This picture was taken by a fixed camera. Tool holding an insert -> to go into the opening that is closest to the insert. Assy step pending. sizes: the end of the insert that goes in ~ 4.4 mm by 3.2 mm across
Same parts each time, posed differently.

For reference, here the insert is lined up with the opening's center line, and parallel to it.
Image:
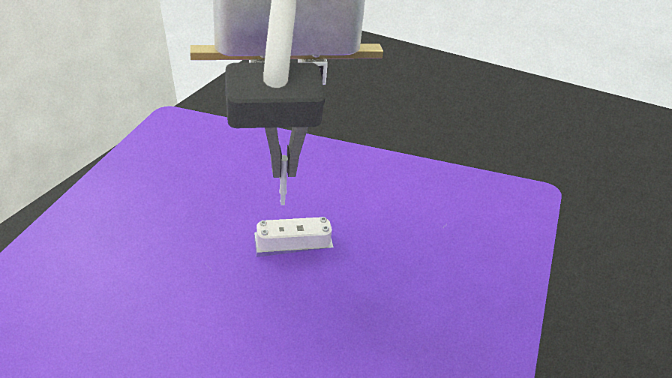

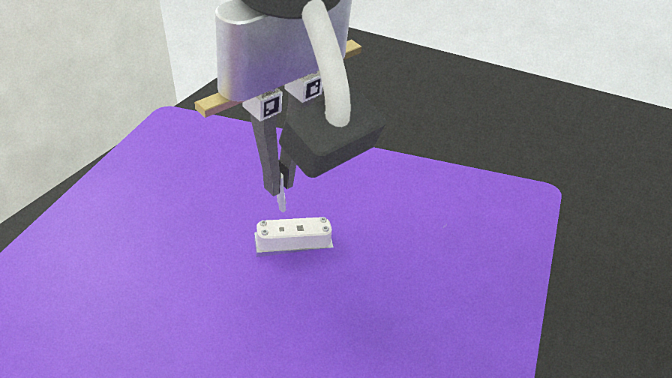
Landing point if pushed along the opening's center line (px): [281, 231]
